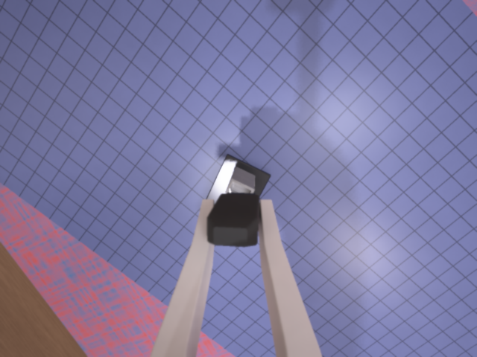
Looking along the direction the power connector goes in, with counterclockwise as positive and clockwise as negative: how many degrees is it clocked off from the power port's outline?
25°
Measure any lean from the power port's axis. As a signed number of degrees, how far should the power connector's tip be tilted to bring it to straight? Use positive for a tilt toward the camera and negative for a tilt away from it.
+2°
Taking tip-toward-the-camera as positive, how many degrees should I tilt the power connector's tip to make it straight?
2 degrees
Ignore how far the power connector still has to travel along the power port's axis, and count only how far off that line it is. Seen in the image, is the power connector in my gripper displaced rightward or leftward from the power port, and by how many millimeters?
Rightward, 2 mm
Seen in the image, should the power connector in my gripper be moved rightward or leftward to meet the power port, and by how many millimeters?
Leftward, 2 mm
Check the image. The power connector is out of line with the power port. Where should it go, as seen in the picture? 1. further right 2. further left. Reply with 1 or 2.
2
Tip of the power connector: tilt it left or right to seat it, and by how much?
Left by 2°
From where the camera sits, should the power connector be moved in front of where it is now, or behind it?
behind
